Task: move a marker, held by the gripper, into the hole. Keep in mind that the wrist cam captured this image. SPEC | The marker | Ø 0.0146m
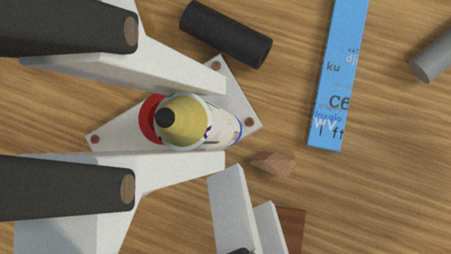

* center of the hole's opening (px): [163, 118]
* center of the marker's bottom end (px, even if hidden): [225, 129]
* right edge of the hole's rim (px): [179, 117]
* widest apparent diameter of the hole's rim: 33 px
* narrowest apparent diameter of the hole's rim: 32 px
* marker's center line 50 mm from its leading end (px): [208, 126]
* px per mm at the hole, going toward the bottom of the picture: 2.2
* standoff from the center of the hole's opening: 2 mm
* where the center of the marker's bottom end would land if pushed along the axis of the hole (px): [226, 130]

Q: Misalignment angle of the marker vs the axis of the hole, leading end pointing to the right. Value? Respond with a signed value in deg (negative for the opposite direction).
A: -1

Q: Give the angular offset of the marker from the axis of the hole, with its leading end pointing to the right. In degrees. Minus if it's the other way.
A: -1

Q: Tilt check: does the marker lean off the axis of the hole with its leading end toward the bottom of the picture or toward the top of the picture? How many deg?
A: up, 3 degrees

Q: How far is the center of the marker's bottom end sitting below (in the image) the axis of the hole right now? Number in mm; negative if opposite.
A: +6

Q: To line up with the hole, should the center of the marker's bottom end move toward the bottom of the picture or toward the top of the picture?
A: up

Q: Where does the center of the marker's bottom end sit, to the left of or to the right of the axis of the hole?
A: right

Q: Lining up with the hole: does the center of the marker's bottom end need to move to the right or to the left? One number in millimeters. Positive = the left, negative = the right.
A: +28
